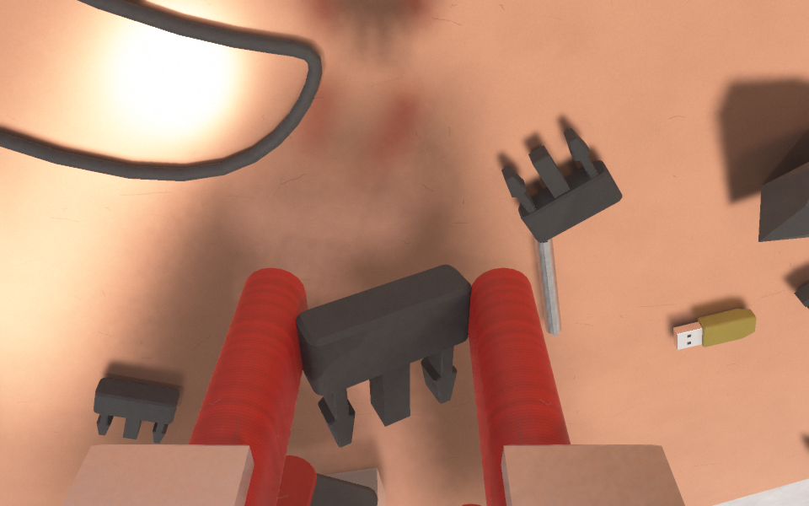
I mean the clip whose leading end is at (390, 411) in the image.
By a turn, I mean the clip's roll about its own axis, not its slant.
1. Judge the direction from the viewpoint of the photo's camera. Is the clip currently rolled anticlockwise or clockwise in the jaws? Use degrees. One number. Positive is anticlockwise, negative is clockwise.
28
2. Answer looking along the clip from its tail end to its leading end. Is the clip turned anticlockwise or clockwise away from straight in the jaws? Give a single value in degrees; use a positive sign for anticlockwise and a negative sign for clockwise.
28
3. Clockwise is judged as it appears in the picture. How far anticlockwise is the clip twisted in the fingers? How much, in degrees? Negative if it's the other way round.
28
